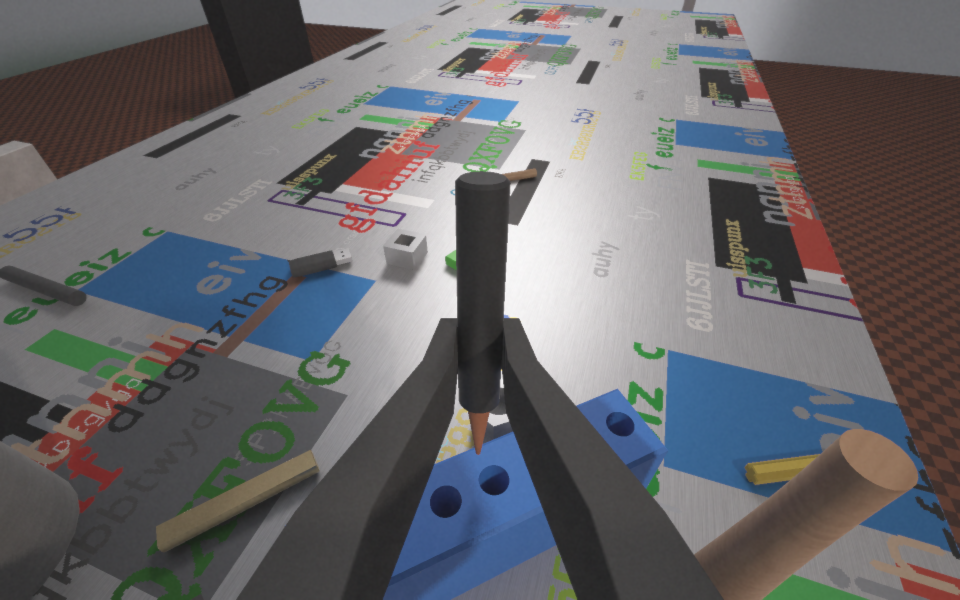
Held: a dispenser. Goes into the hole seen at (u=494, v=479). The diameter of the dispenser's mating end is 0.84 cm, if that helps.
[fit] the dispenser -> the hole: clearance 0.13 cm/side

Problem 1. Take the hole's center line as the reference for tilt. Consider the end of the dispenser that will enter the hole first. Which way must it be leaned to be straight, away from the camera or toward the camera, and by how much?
Away from the camera, 11°
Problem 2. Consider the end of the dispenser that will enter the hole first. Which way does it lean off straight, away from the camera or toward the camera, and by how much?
Toward the camera, 11°
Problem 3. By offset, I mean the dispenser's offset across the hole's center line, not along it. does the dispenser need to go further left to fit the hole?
no
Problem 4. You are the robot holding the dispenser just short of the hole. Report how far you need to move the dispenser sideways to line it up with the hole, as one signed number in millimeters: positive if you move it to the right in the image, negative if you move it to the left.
+5.8 mm
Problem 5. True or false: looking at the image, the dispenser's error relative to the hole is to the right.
False
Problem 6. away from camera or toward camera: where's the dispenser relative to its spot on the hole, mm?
away from camera, 4.1 mm
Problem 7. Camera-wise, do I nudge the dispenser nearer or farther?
nearer
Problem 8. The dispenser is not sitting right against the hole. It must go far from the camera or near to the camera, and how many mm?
Near to the camera, by 4.1 mm.
